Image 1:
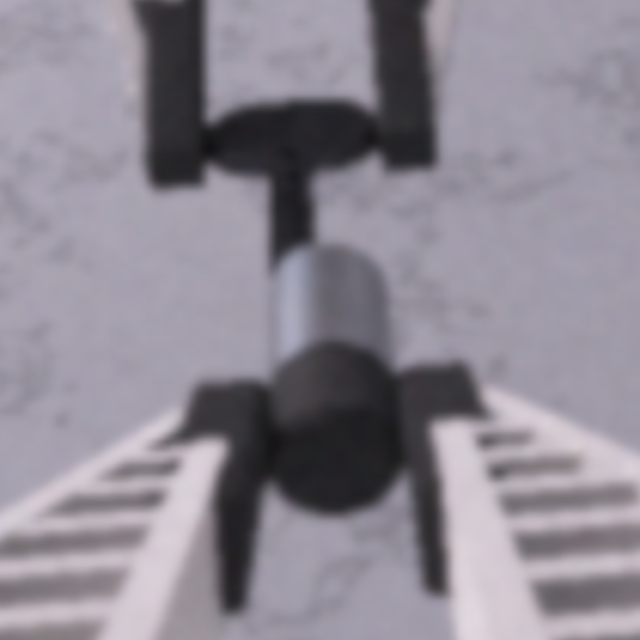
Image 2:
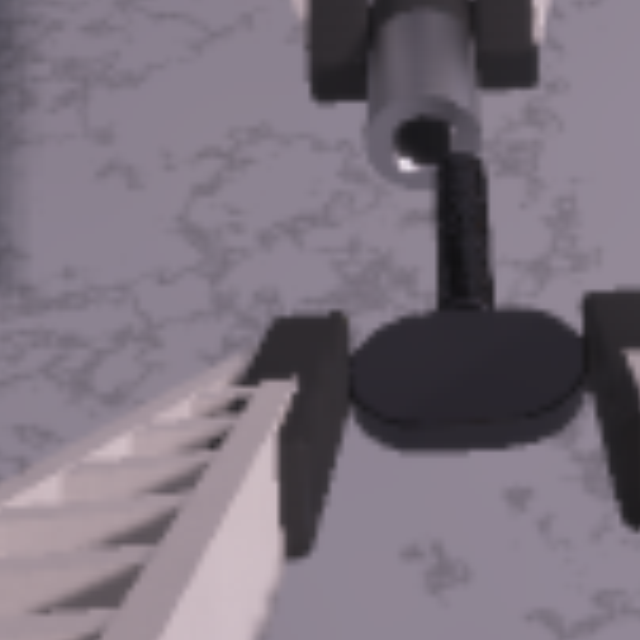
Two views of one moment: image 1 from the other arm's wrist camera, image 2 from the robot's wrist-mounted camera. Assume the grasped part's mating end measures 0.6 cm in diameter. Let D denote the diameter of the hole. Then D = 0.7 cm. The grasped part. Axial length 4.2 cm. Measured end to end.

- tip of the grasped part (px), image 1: (292, 269)
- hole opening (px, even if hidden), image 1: (329, 294)
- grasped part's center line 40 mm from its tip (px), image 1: (291, 116)
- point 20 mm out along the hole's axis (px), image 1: (325, 206)
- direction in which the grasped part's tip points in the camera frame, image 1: [0.07, 0.38, -0.92]
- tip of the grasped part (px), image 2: (460, 171)
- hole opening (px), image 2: (423, 143)
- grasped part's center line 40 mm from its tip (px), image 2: (470, 420)
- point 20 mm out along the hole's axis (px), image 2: (424, 250)
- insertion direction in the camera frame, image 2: [-0.07, -0.46, 0.89]
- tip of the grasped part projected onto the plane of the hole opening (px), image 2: (459, 141)
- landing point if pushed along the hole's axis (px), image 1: (292, 298)
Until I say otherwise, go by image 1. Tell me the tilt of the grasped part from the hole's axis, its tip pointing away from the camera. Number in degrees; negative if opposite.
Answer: 0
